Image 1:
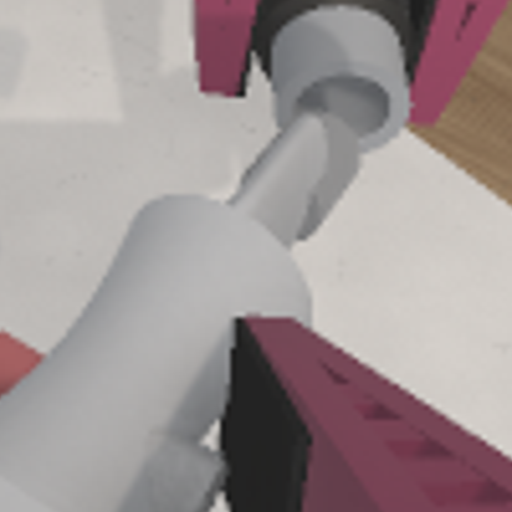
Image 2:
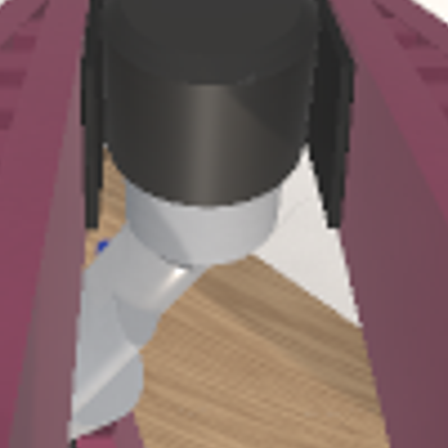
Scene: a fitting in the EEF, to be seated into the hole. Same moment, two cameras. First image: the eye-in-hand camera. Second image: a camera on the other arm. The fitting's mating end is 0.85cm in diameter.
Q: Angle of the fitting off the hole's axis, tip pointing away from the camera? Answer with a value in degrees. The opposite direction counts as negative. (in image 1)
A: 14
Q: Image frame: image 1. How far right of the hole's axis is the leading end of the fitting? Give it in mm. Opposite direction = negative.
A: -2.3
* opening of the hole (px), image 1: (342, 111)
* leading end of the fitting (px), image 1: (323, 145)
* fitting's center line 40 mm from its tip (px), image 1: (100, 427)
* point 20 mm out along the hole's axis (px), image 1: (359, 273)
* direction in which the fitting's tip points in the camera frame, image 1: [0.61, -0.58, 0.55]
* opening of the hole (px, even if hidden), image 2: (201, 206)
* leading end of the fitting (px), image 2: (176, 235)
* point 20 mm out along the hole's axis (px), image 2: (195, 330)
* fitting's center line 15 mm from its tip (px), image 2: (99, 319)
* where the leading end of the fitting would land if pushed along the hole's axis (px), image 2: (176, 203)
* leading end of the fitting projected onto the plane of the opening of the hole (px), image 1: (320, 111)
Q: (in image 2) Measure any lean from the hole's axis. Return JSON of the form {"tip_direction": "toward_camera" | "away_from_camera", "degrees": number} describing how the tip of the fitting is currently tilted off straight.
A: {"tip_direction": "away_from_camera", "degrees": 5}
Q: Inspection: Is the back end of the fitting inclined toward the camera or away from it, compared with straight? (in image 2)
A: The back end is inclined 5° toward the camera.
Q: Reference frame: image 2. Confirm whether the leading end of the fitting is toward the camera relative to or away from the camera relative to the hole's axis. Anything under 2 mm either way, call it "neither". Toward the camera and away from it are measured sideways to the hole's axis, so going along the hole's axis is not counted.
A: neither
